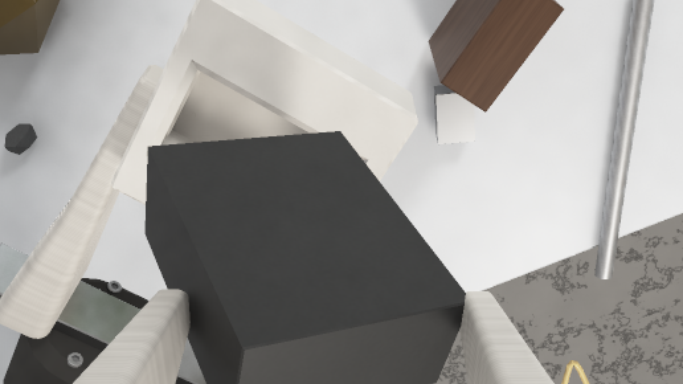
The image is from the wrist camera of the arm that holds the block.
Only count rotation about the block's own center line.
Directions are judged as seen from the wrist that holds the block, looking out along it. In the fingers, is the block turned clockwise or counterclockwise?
clockwise
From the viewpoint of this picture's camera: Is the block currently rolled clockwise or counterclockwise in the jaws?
clockwise
